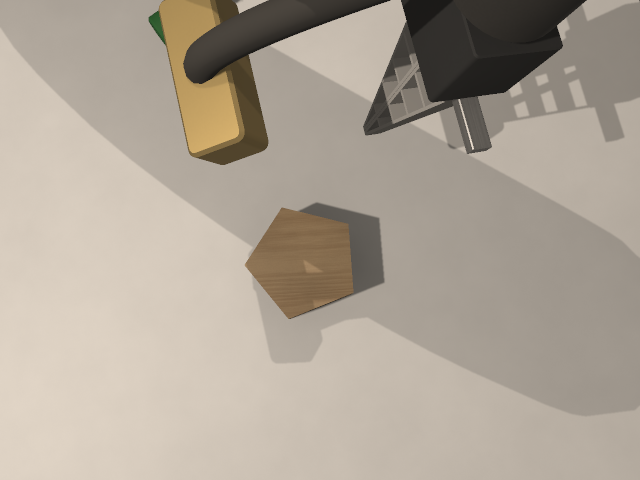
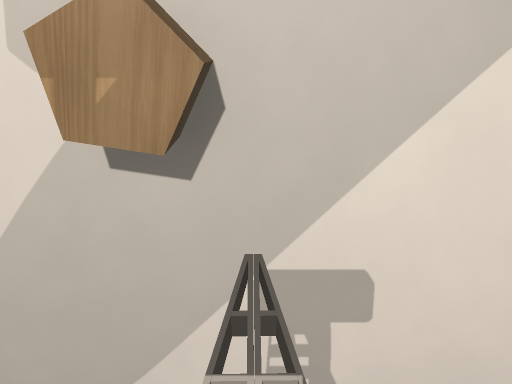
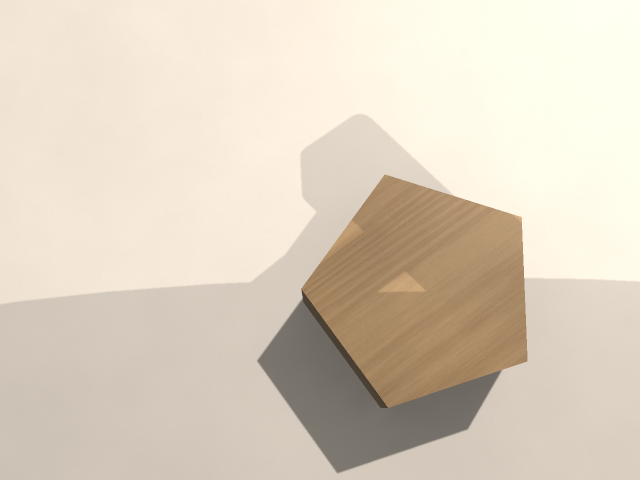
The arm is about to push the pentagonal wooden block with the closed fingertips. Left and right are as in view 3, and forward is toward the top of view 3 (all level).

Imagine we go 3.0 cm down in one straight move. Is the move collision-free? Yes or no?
Yes
